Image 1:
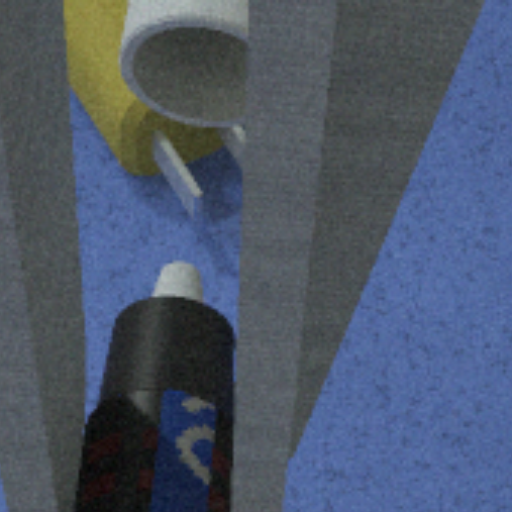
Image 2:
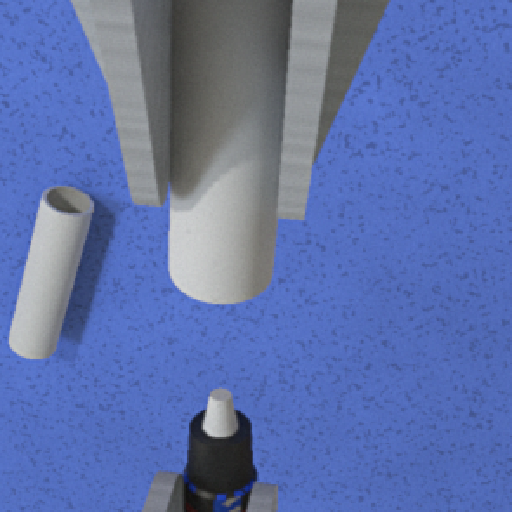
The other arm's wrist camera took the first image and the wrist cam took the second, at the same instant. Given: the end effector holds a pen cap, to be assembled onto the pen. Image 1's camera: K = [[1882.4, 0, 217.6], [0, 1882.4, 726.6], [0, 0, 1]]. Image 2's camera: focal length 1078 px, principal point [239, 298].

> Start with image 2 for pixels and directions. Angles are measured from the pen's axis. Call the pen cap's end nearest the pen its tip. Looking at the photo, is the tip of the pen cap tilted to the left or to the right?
To the left.

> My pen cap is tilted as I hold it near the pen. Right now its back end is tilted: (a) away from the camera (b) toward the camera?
b
